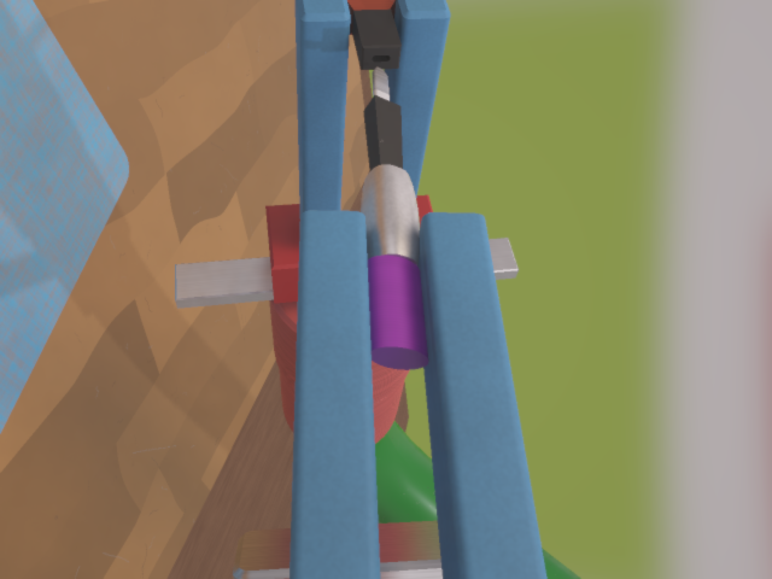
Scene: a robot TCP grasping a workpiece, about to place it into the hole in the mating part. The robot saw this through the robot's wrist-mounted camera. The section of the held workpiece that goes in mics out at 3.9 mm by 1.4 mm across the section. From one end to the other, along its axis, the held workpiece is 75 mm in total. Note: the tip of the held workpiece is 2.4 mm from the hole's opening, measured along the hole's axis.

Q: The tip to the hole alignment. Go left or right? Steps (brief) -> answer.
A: Tip at (379, 69), hole at (381, 58)
Gap along the axis ≈ 2.4 mm
Pushed straight in, it lands at (377, 62)
Its miss has a component of 4.4 px left
Scale that way ≈ 4.42 px/mm
Offset = 4.4 / 4.42 = 1.0 mm
Answer: Right
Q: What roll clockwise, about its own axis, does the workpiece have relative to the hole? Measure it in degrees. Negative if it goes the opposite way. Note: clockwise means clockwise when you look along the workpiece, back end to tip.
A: 26
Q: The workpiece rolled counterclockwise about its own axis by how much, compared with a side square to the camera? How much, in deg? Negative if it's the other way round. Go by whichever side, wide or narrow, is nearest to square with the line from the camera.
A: -33
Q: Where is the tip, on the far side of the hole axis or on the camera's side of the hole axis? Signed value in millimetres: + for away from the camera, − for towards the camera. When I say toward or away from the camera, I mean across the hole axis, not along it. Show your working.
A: Tip at (379, 69), hole at (381, 58)
Gap along the axis ≈ 2.4 mm
Pushed straight in, it lands at (377, 62)
Its miss has a component of 3.1 px away from the camera
Scale that way ≈ 3.69 px/mm
Offset = 3.1 / 3.69 = 0.8 mm
Answer: 0.8
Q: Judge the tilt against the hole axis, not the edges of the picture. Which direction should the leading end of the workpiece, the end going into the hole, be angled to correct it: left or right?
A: left
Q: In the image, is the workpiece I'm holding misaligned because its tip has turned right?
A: Yes
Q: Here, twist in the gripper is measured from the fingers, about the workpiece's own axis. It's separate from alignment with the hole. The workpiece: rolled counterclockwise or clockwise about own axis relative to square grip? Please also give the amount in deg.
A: Clockwise, 26 deg
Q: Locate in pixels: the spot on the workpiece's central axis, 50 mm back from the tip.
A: (391, 241)
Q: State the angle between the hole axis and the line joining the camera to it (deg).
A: 37 deg
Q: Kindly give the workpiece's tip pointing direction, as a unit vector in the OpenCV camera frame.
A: [-0.05, -0.82, 0.57]
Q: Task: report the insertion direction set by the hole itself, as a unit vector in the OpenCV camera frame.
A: [-0.17, -0.80, 0.57]
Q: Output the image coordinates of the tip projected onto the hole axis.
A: (382, 65)
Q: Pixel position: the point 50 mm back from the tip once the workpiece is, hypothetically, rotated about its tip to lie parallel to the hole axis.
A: (423, 237)
